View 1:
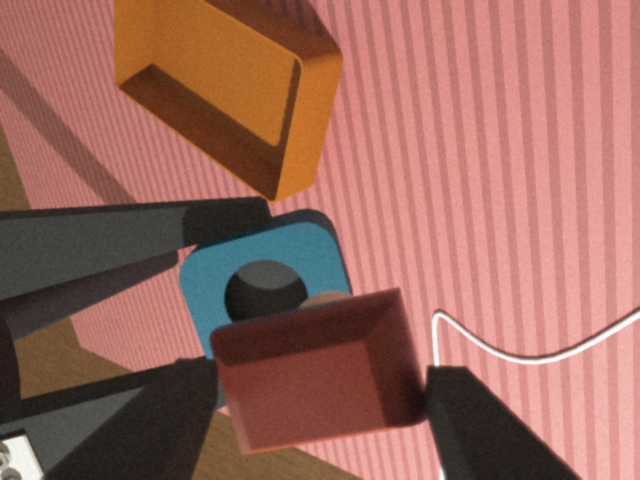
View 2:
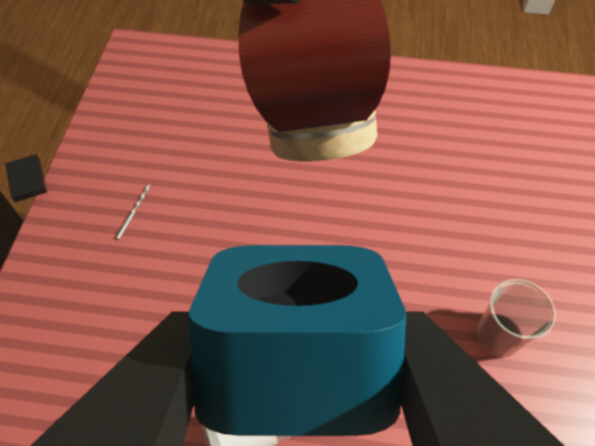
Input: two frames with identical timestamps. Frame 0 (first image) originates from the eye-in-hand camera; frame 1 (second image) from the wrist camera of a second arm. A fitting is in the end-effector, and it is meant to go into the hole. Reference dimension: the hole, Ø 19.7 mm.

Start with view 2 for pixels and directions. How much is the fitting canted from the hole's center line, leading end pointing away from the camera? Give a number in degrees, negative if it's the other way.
8
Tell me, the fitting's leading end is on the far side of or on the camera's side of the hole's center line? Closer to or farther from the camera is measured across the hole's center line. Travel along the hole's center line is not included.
Far side
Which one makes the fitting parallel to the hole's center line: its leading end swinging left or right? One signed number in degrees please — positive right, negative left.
-7
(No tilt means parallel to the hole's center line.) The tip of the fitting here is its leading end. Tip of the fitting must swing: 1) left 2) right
1
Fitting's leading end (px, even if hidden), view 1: (336, 336)
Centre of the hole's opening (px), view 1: (266, 300)
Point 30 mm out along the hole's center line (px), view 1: (249, 356)
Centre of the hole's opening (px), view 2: (297, 281)
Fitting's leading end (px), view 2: (323, 145)
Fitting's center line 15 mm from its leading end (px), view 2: (313, 59)
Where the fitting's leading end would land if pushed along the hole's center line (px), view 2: (322, 251)
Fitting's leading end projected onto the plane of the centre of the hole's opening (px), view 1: (335, 302)
